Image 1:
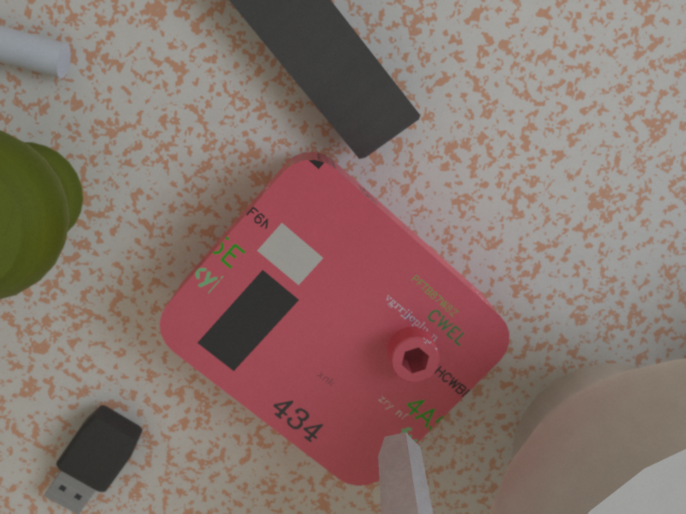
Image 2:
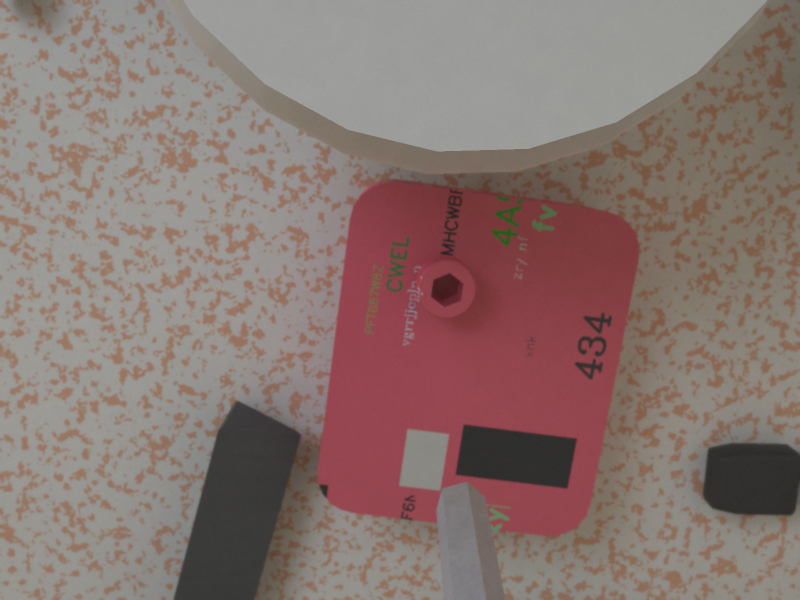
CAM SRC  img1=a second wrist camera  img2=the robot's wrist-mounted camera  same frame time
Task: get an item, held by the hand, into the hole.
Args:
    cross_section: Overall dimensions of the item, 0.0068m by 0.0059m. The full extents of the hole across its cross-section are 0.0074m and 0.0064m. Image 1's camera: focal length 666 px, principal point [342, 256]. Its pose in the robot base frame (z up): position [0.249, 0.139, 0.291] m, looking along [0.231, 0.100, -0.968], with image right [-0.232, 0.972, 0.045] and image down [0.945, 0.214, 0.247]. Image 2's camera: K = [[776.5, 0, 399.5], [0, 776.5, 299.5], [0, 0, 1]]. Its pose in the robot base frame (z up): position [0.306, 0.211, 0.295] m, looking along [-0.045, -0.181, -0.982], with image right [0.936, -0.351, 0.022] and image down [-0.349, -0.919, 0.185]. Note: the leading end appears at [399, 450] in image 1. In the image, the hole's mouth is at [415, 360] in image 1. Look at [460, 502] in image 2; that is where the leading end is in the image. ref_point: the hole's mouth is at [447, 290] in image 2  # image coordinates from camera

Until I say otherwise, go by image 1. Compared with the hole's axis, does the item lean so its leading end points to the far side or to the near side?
Far side
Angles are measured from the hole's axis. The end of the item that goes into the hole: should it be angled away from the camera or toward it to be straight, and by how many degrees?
Toward the camera, 5°
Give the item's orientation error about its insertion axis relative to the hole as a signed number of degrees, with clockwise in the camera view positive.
5°
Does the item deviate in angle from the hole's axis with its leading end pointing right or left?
Right
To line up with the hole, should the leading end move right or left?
Right
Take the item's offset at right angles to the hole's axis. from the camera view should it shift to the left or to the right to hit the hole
to the right
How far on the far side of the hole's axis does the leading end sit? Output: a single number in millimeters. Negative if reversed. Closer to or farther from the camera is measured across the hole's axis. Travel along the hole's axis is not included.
-15.7
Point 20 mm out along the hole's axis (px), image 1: [428, 395]
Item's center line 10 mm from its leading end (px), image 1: [403, 482]
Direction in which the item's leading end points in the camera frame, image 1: [0.03, -0.17, 0.98]
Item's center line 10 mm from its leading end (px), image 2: [466, 545]
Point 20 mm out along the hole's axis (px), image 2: [456, 308]
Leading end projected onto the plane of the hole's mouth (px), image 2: [431, 370]
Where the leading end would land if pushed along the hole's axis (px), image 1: [366, 315]
